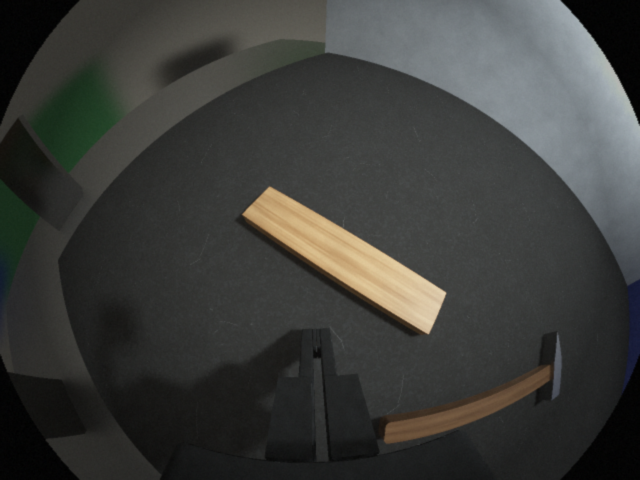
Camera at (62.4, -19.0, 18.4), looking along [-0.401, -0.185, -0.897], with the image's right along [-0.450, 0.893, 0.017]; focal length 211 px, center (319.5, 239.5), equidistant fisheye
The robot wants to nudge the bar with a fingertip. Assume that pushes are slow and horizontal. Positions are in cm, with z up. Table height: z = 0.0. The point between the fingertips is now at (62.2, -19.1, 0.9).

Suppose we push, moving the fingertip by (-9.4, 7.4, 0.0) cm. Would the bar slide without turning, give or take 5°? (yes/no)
no

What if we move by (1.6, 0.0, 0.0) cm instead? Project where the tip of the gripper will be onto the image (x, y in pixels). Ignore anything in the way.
(307, 351)

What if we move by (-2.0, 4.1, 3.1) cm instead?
(383, 331)

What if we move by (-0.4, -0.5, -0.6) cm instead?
(313, 328)

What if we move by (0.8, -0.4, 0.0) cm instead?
(306, 341)

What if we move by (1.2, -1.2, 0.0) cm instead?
(295, 340)
